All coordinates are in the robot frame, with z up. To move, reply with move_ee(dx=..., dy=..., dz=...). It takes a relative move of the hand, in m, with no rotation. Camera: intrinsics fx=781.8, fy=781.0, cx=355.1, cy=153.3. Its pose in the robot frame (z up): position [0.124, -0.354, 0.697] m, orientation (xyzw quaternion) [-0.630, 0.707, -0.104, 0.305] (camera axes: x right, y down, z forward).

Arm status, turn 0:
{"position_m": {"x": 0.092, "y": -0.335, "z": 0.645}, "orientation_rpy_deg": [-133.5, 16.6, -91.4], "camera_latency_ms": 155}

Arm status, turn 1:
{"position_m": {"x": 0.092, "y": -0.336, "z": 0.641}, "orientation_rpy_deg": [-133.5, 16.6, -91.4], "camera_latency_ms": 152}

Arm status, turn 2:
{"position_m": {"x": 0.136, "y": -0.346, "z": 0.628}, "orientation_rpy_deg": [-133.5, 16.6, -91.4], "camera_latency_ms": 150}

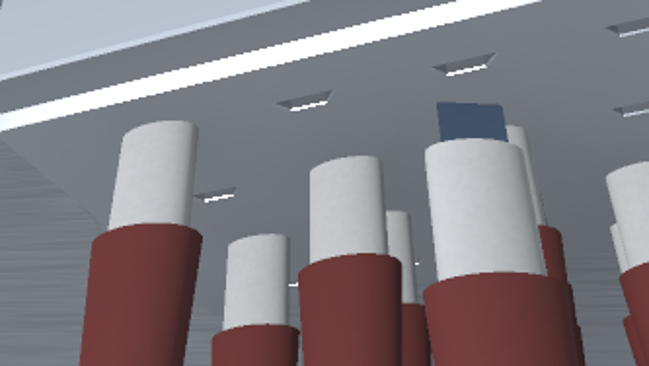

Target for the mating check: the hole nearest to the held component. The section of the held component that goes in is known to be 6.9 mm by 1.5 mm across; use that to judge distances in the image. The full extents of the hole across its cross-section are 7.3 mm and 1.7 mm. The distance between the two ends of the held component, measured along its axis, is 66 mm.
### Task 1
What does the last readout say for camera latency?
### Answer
150 ms

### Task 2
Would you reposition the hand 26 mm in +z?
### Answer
move_ee(dx=0.000, dy=0.000, dz=0.026)
